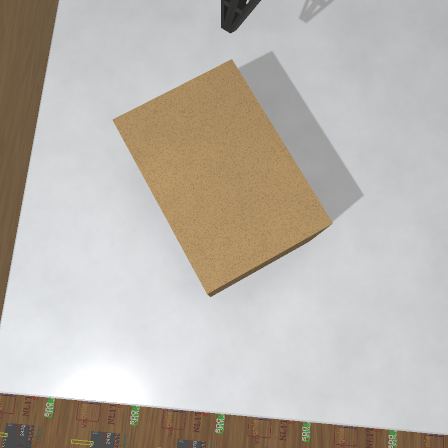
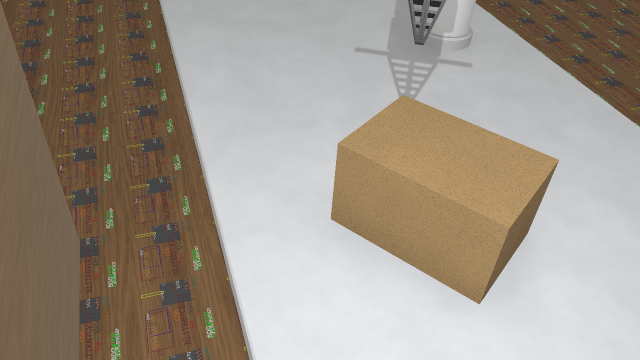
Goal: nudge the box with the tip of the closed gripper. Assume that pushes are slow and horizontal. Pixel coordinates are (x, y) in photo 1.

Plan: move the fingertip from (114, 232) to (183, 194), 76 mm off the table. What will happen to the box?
It slides along with almost no turn.
